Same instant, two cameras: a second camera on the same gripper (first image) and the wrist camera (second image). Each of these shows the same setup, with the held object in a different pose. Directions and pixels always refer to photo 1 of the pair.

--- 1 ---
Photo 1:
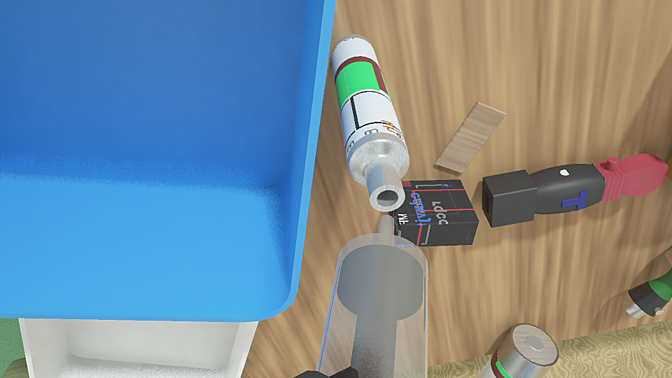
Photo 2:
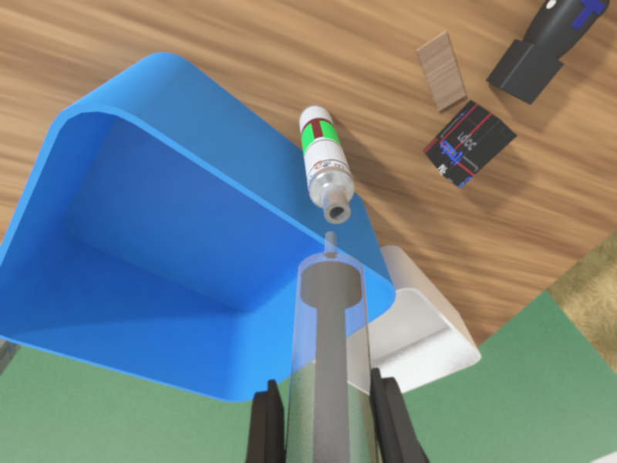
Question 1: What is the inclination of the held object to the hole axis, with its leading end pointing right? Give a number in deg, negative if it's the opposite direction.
+12.8
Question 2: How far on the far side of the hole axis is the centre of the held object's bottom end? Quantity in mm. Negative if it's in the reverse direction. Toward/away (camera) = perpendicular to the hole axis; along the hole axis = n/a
-3.5
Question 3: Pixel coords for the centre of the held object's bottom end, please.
[387, 220]
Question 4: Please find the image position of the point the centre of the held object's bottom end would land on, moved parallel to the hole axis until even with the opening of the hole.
[380, 189]

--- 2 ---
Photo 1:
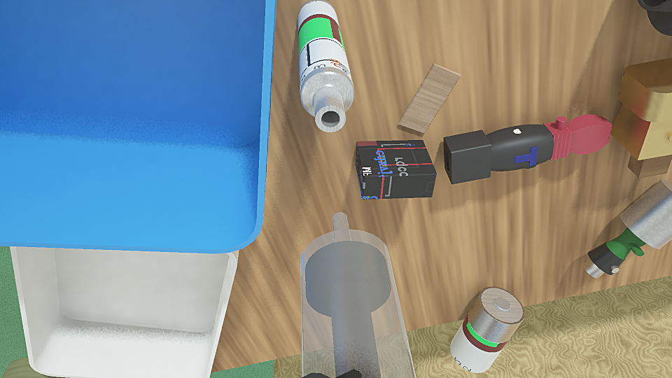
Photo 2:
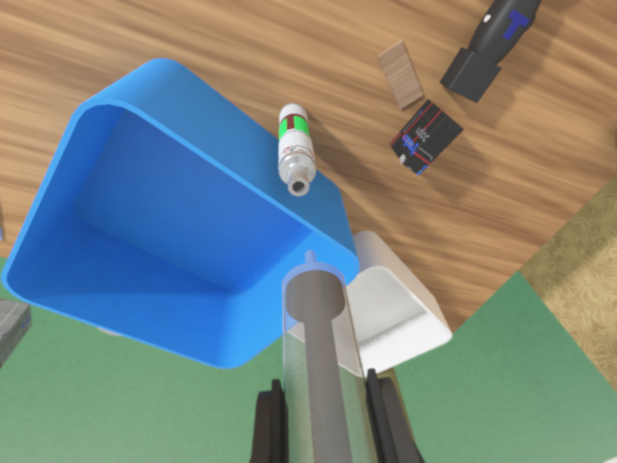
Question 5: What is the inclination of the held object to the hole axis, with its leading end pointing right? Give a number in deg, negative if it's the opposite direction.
+0.3
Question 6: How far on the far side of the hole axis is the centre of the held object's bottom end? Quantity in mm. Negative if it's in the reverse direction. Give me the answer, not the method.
+3.0
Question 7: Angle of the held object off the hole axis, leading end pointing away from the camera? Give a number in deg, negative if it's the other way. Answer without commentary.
-0.7
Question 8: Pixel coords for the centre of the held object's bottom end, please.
[339, 217]
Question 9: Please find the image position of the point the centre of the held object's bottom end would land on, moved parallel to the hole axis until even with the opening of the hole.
[328, 127]
